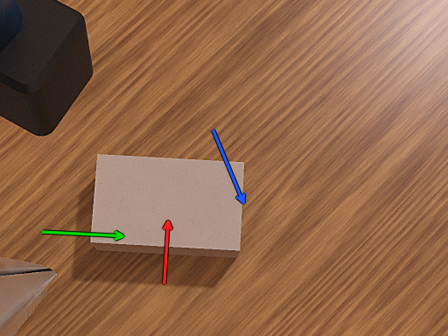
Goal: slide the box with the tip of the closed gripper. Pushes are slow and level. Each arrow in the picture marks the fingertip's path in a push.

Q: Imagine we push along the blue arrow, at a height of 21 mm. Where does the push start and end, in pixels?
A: From (213, 130) to (243, 202)

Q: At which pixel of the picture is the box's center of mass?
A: (168, 207)

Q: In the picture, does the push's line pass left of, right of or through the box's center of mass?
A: Right of it

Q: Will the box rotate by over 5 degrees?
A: Yes.
